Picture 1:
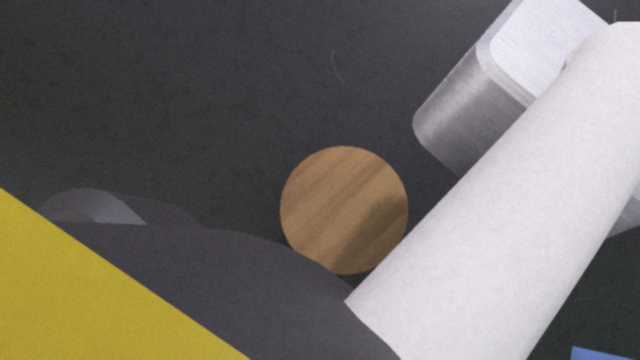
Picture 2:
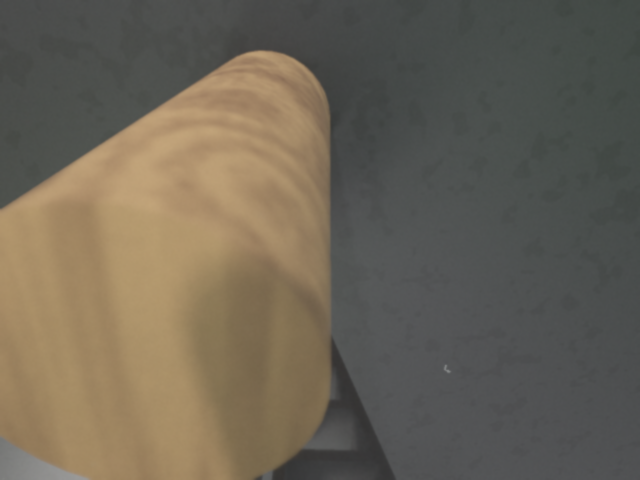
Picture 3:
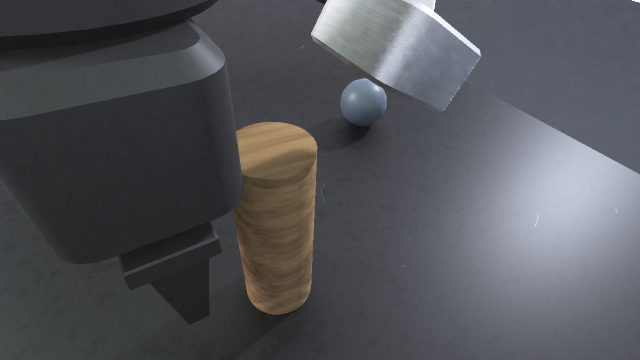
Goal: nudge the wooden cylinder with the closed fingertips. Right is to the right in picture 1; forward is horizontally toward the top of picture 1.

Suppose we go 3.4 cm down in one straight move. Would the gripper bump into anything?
Yes.
